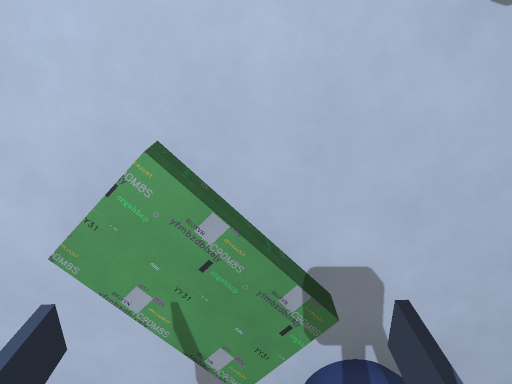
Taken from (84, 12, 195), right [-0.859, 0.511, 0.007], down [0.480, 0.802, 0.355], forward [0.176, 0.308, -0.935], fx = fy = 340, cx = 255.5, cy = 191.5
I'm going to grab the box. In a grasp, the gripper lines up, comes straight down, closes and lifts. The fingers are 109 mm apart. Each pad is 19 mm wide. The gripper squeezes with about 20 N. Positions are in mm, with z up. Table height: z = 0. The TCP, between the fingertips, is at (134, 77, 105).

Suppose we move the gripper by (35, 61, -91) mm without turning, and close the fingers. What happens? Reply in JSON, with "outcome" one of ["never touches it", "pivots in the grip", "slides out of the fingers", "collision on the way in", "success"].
{"outcome": "collision on the way in"}
